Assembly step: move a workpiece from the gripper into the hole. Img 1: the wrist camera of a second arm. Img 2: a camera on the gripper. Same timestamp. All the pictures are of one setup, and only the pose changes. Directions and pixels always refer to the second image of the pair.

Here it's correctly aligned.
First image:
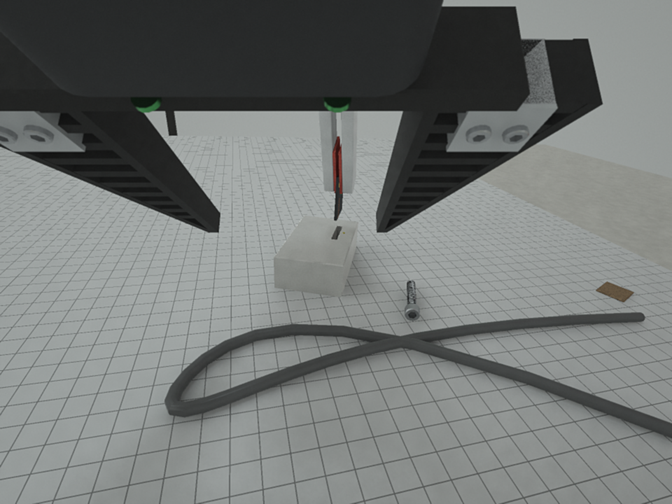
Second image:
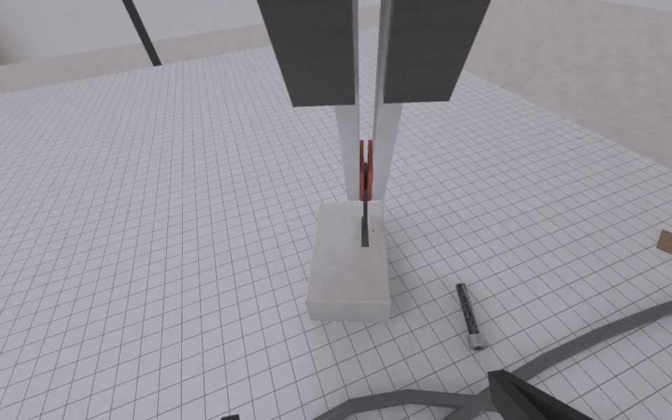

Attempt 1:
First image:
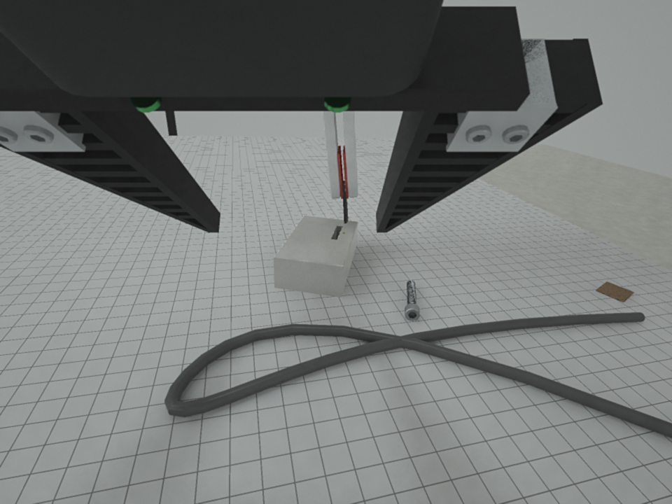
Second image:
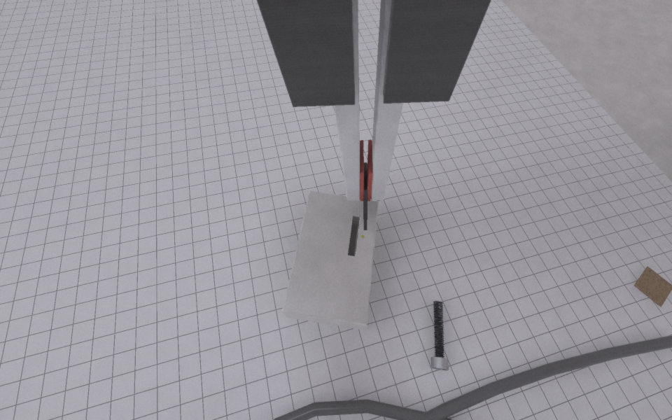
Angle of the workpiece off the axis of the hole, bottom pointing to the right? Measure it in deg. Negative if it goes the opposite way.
11
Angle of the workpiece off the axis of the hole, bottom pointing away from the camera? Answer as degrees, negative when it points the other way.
-15
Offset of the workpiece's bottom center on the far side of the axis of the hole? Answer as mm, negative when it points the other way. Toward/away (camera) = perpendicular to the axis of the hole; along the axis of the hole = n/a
13.0
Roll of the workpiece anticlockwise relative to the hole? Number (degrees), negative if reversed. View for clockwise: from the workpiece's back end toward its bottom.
5
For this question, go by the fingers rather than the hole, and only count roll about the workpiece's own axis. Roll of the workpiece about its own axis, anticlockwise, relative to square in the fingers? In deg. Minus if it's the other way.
0
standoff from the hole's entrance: 4.1 mm

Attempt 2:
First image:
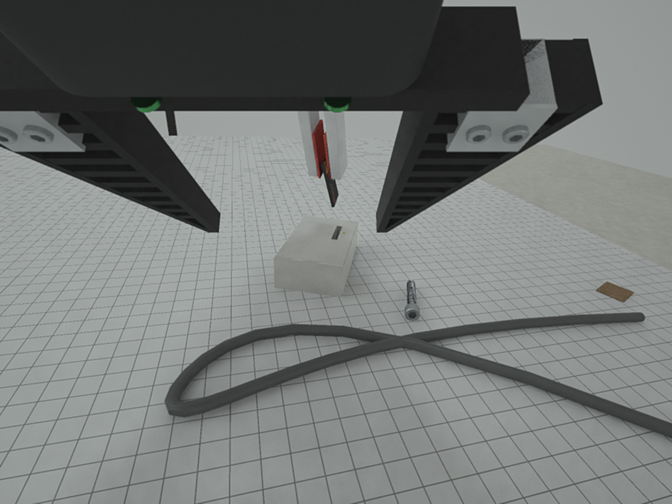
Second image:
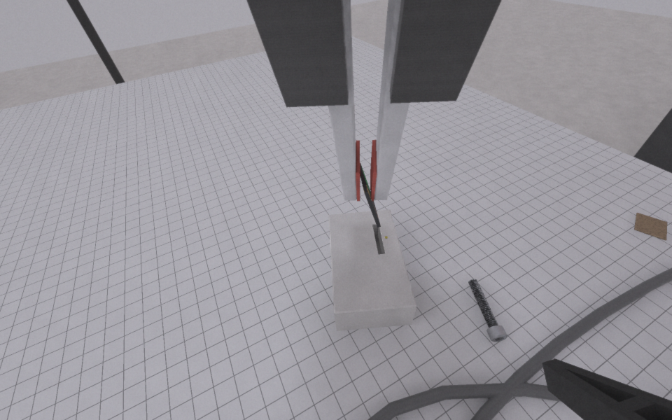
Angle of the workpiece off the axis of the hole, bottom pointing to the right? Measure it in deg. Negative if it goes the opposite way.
14
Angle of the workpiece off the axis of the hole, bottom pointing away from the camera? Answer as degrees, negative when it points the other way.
7
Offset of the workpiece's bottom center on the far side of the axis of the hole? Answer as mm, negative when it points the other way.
0.4
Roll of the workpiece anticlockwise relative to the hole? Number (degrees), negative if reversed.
2
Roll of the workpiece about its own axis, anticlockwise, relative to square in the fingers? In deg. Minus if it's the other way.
10
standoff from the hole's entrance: 24.5 mm

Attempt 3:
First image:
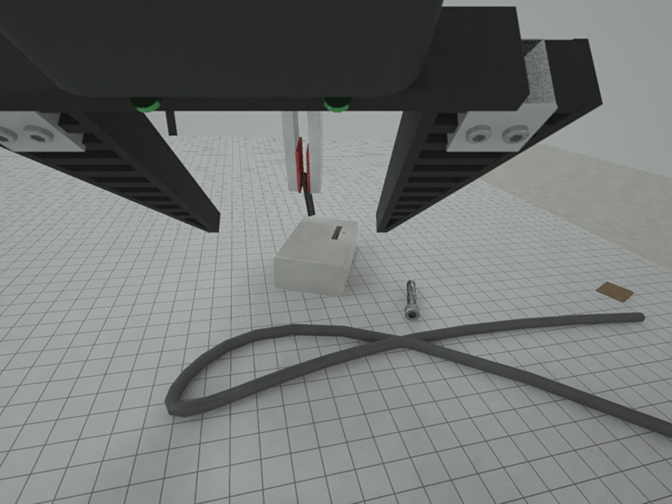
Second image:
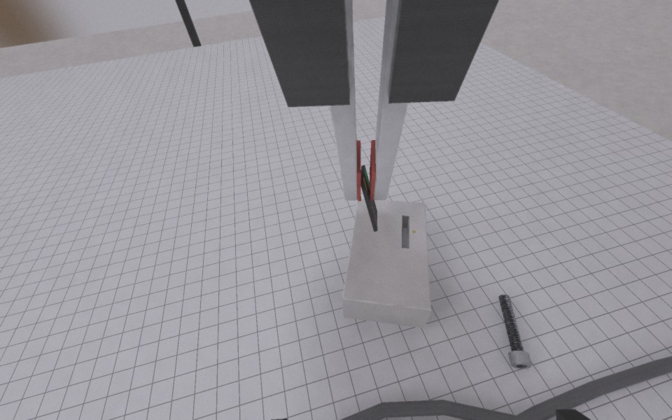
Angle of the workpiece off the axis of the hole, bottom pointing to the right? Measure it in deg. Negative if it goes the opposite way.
17
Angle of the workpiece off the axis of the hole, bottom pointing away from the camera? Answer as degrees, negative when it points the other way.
-17
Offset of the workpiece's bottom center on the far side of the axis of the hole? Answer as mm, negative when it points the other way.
-5.5
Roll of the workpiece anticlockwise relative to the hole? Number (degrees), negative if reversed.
6
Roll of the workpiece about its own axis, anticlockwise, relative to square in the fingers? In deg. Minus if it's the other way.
-2
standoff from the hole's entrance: 13.1 mm

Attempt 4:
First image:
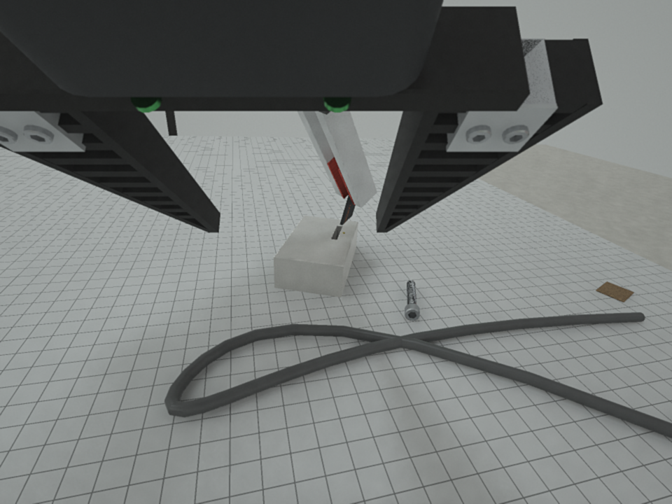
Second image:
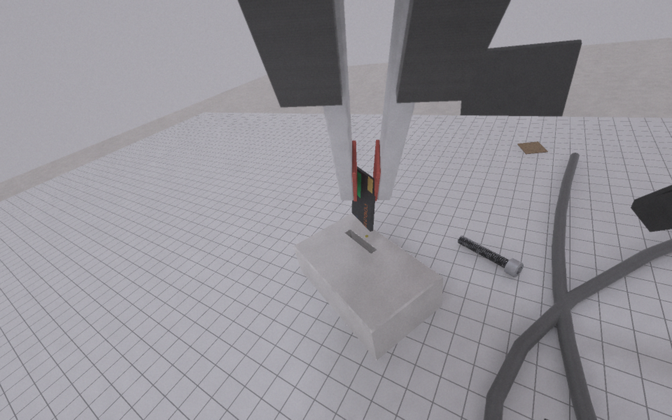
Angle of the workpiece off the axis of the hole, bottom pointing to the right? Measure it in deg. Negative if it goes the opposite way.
-10
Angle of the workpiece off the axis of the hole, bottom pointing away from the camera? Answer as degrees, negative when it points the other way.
-6
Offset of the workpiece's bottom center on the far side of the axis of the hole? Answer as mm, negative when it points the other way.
6.3
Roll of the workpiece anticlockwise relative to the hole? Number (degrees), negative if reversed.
-10
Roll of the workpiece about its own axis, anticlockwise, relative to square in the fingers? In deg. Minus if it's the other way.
27
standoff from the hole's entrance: 9.3 mm

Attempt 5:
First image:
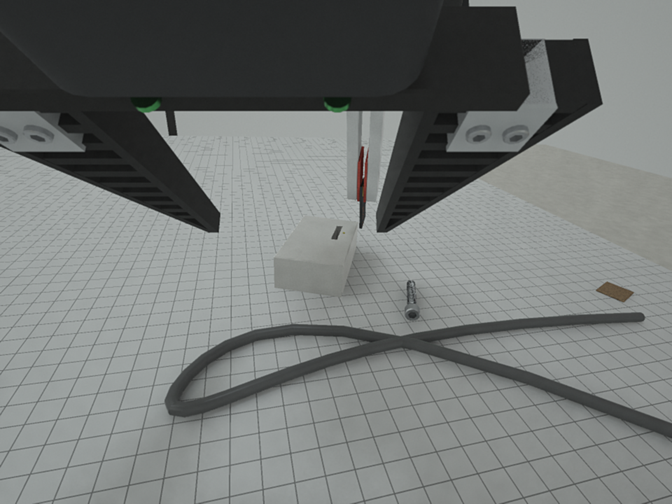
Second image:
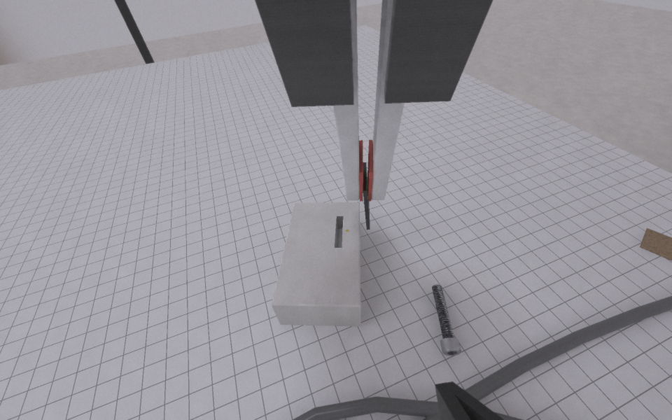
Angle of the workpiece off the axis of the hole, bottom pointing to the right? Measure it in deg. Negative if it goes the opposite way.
4
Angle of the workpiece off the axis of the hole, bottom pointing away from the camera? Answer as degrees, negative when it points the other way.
2
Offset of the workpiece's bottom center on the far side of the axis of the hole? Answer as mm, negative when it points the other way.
5.3
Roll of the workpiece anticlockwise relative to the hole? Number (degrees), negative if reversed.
0
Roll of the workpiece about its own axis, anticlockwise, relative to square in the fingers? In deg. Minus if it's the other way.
0
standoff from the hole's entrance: 8.2 mm
